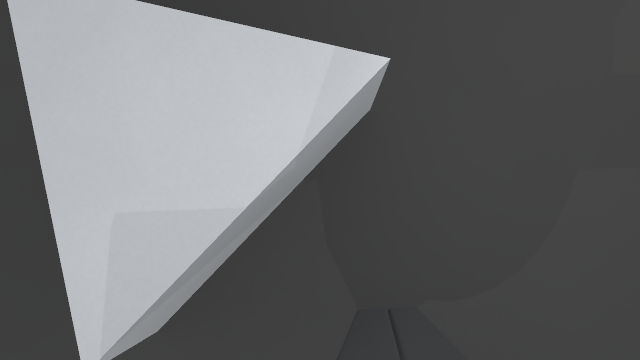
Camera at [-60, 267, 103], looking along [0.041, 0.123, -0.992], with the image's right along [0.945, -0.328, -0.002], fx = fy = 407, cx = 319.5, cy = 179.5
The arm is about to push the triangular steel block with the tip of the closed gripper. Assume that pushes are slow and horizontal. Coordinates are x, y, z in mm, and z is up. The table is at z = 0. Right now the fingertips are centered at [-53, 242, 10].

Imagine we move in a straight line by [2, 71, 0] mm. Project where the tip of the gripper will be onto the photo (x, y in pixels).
[292, 38]

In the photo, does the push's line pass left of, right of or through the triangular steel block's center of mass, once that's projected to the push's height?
Right of it

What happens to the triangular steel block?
It slides, and turns counterclockwise by about 40° (seen from above).

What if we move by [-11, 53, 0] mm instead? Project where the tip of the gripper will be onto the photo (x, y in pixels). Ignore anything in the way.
[263, 126]

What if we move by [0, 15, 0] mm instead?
[363, 265]
